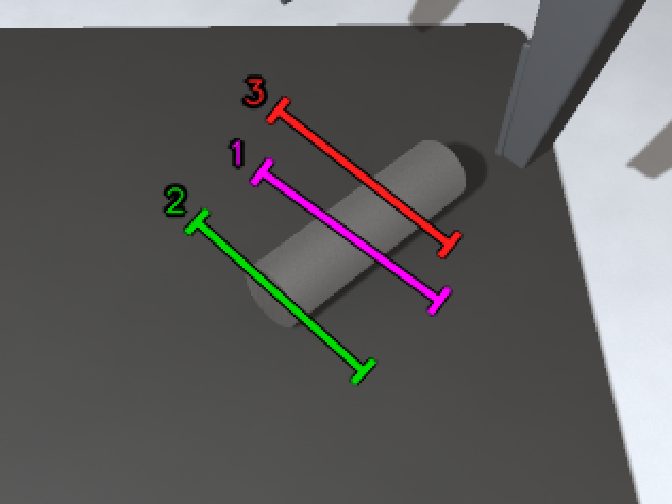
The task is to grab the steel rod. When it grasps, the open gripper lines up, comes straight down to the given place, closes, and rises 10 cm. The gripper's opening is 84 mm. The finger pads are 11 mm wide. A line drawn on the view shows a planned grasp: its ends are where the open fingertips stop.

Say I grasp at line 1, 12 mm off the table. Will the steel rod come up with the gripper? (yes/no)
yes
